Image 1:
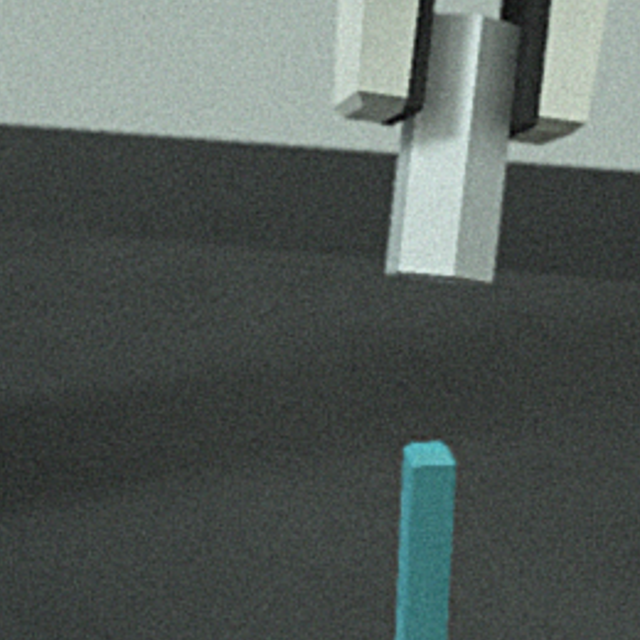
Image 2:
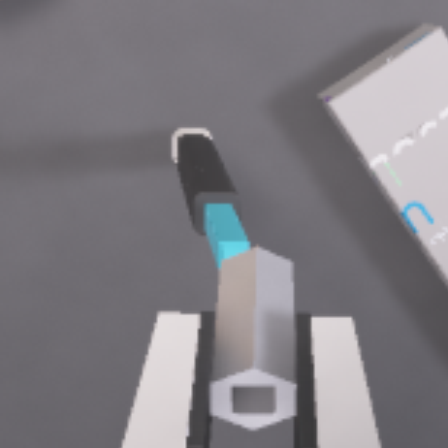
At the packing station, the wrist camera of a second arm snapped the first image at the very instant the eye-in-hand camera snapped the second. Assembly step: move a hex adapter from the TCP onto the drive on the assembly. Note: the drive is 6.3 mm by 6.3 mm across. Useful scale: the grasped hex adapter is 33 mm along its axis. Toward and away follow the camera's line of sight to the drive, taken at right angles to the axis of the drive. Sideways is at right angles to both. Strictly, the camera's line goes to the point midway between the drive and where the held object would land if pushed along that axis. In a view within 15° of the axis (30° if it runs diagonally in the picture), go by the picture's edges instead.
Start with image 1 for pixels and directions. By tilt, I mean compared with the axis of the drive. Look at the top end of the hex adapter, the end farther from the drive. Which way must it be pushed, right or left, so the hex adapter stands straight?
Left
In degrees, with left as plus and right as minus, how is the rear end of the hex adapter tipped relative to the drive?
-3.5°
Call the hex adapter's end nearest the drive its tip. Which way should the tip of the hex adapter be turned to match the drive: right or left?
Right
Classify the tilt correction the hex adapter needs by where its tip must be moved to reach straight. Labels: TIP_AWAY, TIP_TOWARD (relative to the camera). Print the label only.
TIP_AWAY
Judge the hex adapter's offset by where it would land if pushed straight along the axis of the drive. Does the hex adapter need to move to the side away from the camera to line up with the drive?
Yes
